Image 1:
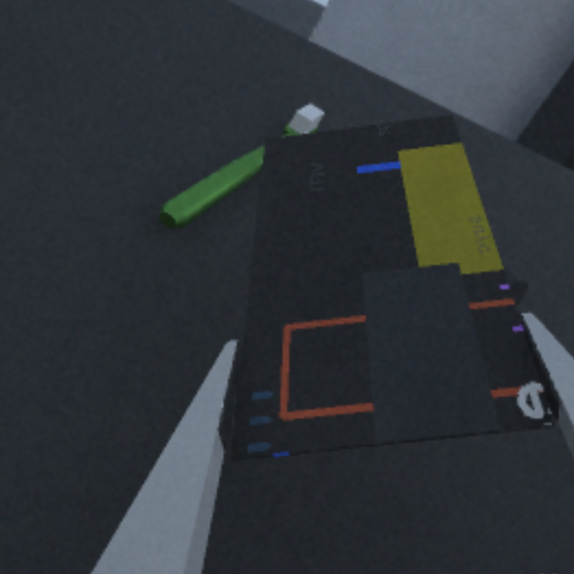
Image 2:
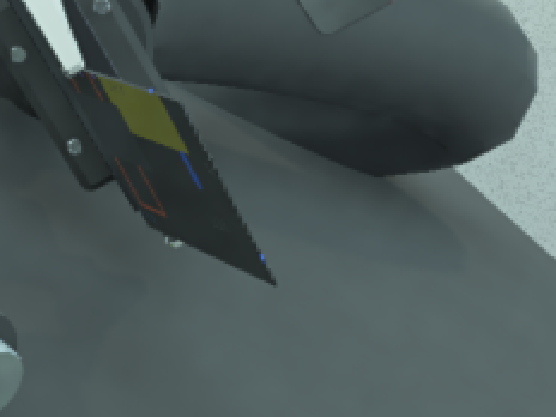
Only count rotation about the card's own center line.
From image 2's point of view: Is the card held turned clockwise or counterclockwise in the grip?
Clockwise
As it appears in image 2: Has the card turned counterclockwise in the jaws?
No
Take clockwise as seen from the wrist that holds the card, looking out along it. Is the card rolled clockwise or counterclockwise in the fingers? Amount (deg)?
2° counterclockwise
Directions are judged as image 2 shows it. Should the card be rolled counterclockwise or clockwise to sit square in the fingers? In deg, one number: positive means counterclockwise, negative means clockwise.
2
